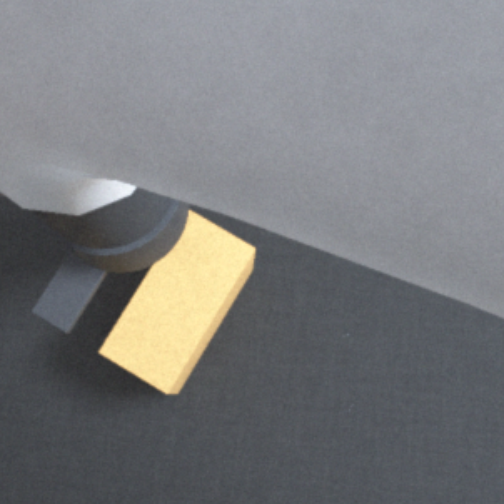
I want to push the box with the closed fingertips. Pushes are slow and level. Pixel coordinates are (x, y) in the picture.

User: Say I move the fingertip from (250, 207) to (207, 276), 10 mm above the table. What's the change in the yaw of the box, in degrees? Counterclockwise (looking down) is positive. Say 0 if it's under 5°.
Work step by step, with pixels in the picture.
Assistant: In the picture, it goes mostly down.
The center of mass is at (182, 307). Projected to the push's height, it's at (185, 312).
The push's line passes through the center of mass.
Pushing down, through the center of mass, slides it with almost no turn.
Answer: 0
